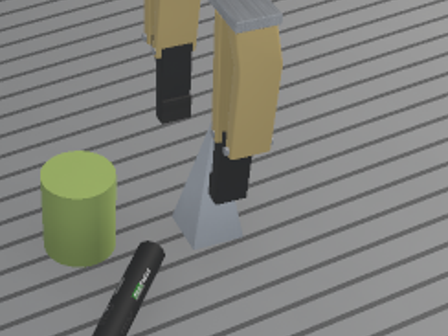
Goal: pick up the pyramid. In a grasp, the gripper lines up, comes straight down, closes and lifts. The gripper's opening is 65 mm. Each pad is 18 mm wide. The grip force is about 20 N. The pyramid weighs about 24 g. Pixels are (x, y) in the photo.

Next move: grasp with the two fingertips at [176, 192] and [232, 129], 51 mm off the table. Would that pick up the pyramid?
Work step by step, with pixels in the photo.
Way in: clear.
The fingers overlap it by 26 mm from their tips.
Width at the pads: 15 mm
Once gripped, the pads press on it about 15° from head-on.
Weight: about 24 g
Center of mass: [209, 199], 0 mm horizontally from the middle of where it's gripped
The pads can hold that.
Answer: Yes
